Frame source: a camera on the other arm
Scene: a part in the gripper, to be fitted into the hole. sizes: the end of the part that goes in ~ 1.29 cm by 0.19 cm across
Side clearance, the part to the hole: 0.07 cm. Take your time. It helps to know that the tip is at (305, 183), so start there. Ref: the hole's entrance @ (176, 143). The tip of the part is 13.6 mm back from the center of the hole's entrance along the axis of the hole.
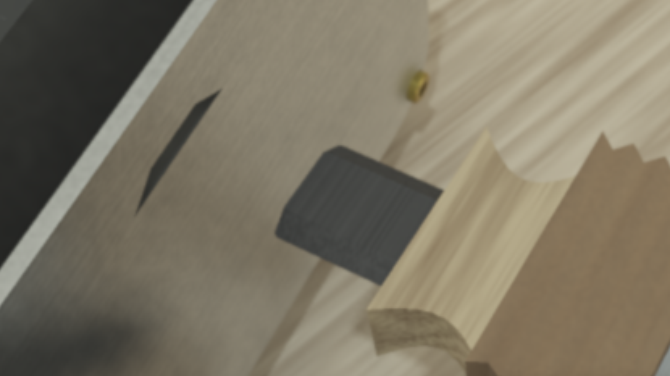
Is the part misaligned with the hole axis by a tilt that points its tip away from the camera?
Yes

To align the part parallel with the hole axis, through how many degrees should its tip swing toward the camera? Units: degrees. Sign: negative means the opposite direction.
+5

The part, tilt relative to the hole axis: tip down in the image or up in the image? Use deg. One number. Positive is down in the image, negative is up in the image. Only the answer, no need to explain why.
+1

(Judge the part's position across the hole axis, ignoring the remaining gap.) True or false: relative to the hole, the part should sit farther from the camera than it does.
False

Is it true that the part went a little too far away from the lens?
Yes

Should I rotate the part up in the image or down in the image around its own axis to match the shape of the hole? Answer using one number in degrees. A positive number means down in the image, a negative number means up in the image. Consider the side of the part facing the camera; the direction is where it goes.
+5

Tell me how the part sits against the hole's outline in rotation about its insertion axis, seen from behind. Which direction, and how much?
Clockwise, 5 degrees
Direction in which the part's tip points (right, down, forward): [-0.88, -0.40, 0.25]
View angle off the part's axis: 67°
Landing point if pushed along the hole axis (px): (192, 129)
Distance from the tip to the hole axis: 2.8 mm
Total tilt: 6°
